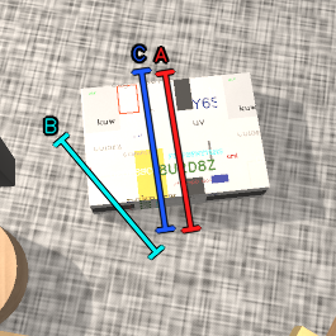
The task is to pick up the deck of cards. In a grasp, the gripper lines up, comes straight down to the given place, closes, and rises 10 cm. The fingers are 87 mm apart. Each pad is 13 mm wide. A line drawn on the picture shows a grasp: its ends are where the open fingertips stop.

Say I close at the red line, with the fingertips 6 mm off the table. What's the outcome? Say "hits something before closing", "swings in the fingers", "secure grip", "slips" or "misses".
secure grip
